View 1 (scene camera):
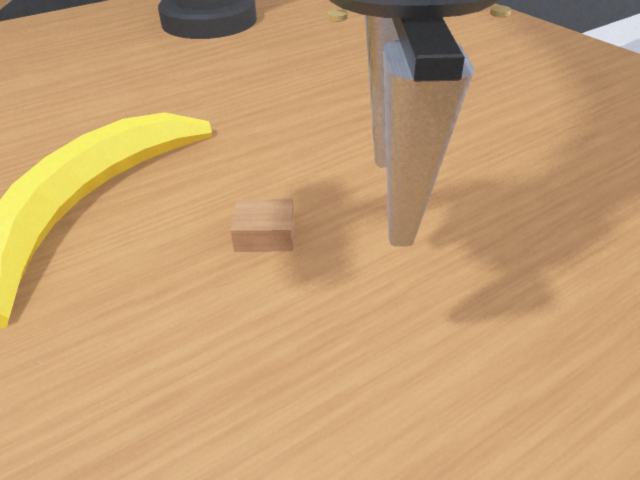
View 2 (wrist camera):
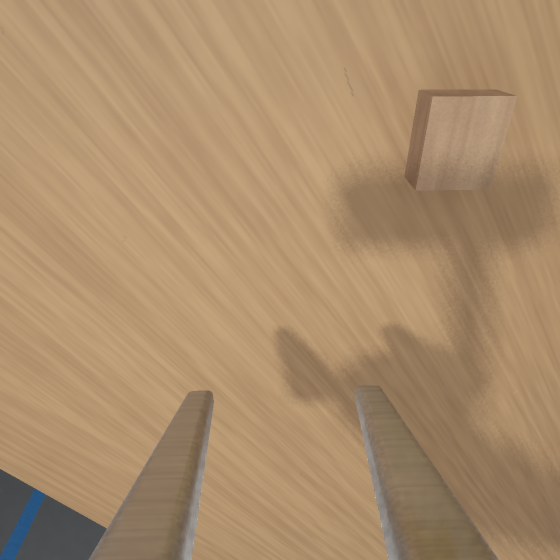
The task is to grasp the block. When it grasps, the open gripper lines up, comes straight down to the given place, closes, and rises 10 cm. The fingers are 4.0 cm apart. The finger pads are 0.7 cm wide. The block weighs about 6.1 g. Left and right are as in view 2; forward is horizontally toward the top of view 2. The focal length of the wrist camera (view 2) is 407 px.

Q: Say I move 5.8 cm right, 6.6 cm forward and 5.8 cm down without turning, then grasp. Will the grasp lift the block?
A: Yes

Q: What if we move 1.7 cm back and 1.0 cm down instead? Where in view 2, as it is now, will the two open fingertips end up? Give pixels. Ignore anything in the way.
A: (221, 408) and (344, 405)

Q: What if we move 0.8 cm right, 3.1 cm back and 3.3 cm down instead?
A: (250, 386) and (352, 383)

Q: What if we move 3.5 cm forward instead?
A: (199, 293) and (370, 288)

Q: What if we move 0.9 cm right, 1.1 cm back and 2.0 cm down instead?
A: (249, 373) and (367, 369)

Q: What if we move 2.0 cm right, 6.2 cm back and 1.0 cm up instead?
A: (282, 545) and (399, 541)

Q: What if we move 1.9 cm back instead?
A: (218, 440) and (348, 436)

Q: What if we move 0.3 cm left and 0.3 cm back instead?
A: (202, 404) and (342, 400)

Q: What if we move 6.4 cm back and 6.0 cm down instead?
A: (239, 390) and (321, 387)
